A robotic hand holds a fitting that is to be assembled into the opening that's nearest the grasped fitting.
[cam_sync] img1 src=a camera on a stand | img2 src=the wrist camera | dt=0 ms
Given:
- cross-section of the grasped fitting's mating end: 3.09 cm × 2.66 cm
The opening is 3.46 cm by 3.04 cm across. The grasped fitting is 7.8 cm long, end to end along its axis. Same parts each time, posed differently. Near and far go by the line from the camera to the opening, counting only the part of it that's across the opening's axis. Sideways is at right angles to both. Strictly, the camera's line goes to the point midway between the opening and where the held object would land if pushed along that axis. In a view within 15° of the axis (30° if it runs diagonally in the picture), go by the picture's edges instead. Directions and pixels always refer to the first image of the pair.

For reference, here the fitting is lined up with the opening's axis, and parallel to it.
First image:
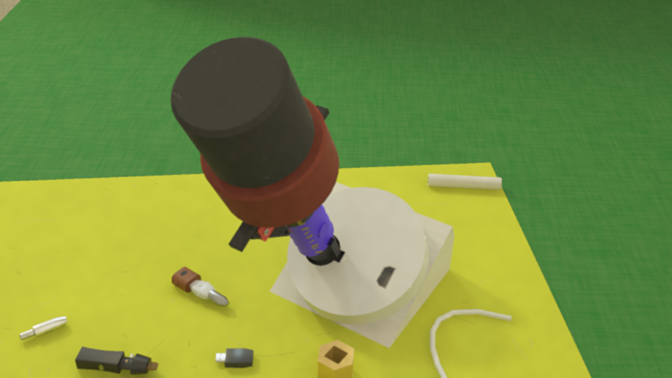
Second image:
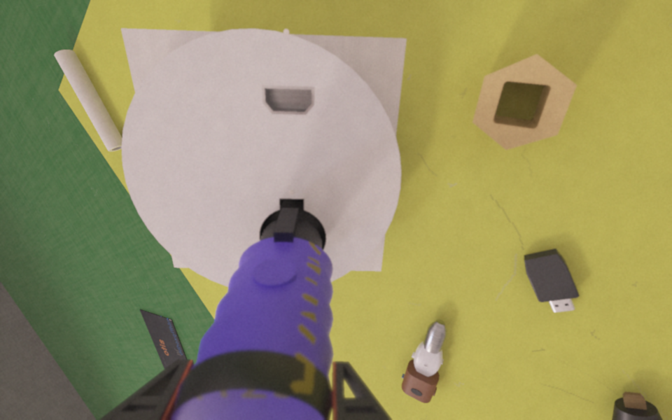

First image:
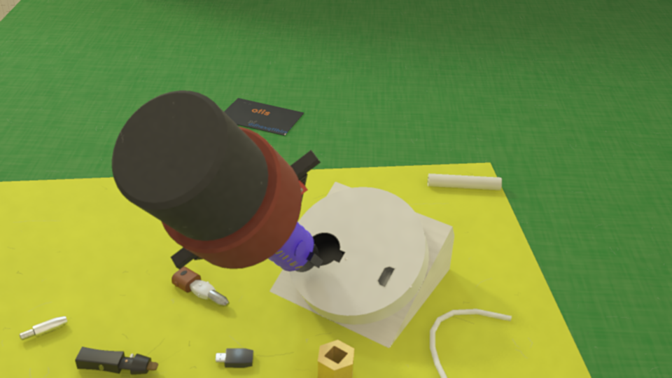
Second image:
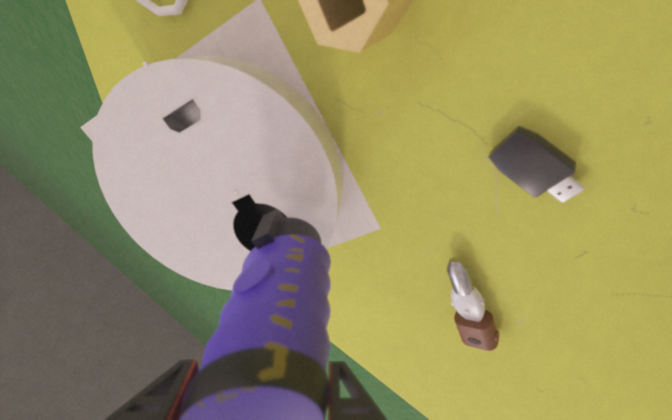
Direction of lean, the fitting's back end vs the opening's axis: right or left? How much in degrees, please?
Left, 8°
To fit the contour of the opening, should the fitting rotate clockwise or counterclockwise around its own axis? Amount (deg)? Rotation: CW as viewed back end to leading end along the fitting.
Counterclockwise, 1°
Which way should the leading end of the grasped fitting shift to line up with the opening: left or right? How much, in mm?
Right, 16.3 mm
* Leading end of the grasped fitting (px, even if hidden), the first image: [303, 256]
